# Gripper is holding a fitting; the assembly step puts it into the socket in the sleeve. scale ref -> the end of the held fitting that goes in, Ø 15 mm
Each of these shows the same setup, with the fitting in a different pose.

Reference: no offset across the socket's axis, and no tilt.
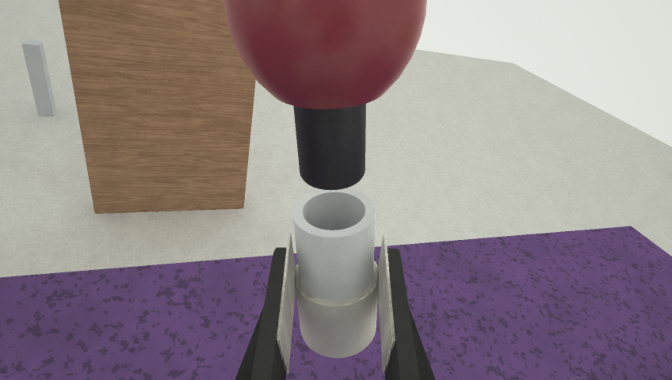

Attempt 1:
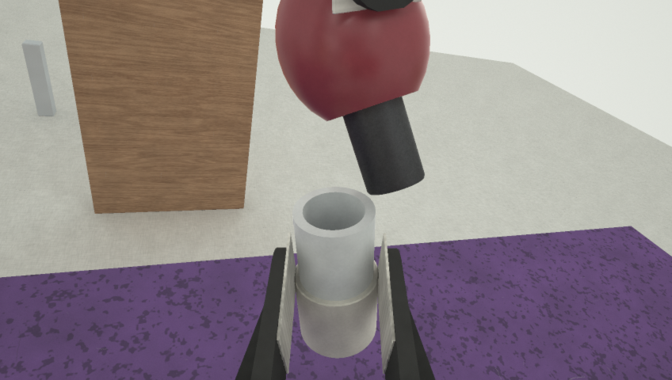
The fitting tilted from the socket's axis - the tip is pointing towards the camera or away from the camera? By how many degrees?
towards, 23°

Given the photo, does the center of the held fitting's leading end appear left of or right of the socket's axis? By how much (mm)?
right, 15 mm
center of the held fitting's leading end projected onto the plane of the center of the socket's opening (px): (395, 196)
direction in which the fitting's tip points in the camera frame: [0.31, 0.93, 0.17]
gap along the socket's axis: 4 mm

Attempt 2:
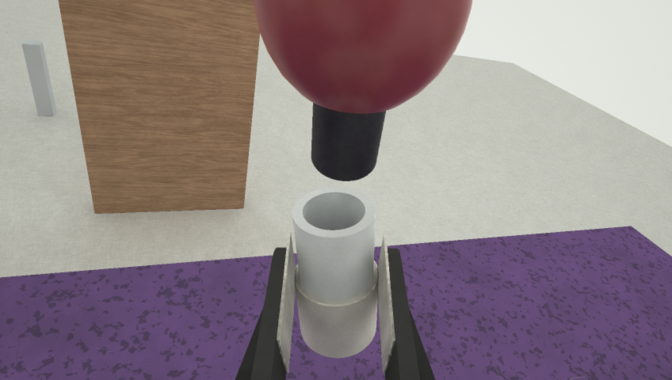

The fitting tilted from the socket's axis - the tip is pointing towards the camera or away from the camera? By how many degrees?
away, 11°

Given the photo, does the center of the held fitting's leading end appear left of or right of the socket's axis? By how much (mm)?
right, 3 mm
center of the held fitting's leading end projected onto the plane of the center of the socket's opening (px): (344, 206)
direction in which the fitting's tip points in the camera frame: [-0.08, 0.71, 0.70]
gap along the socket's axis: 13 mm

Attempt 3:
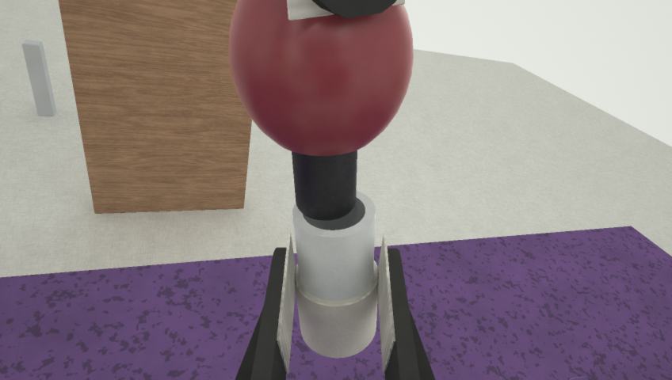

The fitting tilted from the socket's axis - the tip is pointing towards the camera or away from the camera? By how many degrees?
away, 2°

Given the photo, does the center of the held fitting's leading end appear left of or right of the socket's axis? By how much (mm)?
left, 2 mm
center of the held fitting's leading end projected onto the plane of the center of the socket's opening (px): (326, 203)
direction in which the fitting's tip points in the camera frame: [0.00, 0.81, 0.59]
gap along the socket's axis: 0 mm

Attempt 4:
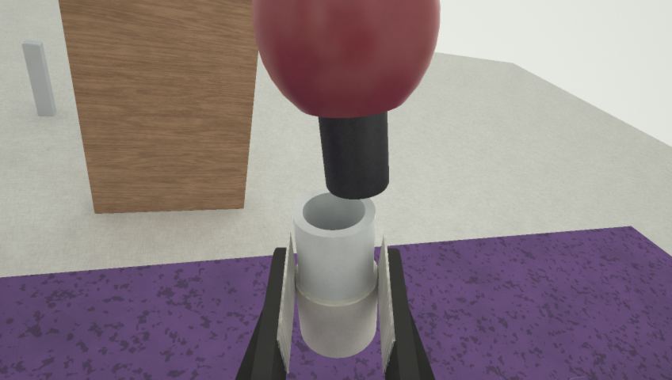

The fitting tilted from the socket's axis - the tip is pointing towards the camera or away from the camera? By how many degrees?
towards, 5°

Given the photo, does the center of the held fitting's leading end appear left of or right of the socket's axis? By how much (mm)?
right, 6 mm
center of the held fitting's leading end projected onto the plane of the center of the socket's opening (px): (357, 207)
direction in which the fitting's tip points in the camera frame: [0.08, 0.87, 0.48]
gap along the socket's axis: 7 mm

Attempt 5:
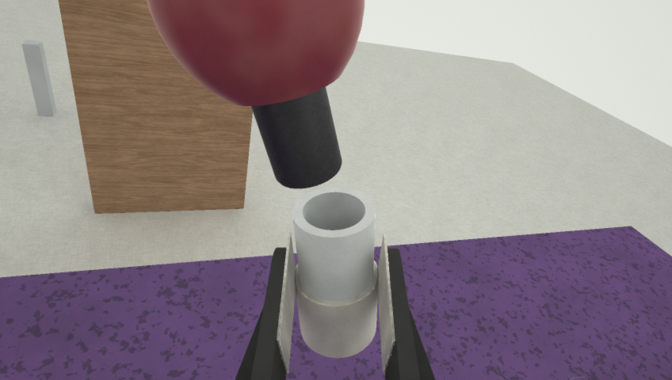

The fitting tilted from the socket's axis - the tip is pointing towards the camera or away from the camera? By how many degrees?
towards, 1°

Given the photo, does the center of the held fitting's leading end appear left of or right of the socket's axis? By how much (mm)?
left, 5 mm
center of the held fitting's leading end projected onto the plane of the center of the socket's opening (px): (312, 218)
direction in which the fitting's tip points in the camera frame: [0.19, 0.81, 0.55]
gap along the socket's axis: 14 mm

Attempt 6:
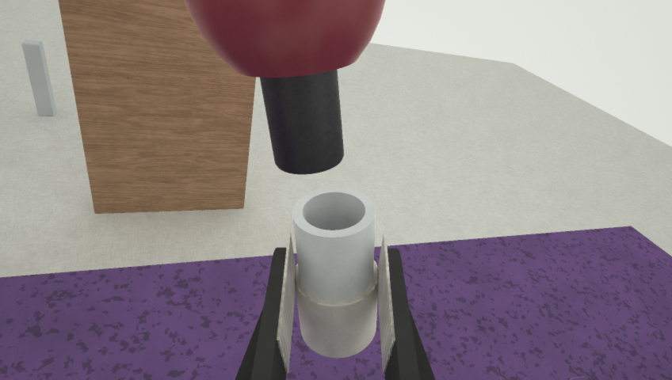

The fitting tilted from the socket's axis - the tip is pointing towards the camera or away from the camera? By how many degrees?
towards, 5°

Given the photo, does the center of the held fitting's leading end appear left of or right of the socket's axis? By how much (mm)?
left, 5 mm
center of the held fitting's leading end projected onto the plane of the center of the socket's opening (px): (314, 218)
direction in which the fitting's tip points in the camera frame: [0.08, 0.87, 0.49]
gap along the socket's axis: 16 mm

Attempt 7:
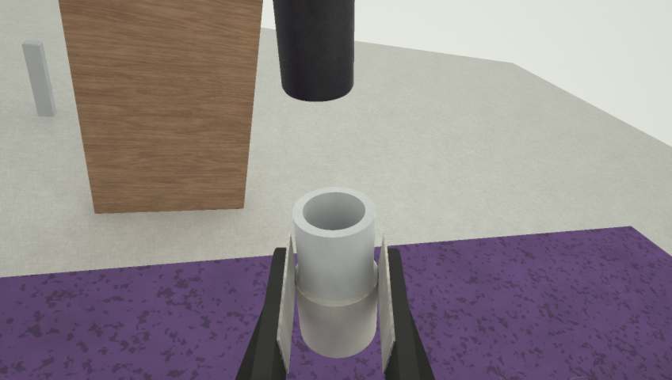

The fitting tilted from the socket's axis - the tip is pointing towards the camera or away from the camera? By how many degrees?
away, 4°

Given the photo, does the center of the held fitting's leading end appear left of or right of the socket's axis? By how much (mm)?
left, 2 mm
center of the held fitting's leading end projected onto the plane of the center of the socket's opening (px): (324, 201)
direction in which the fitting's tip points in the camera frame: [0.00, 0.78, 0.62]
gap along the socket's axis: 30 mm
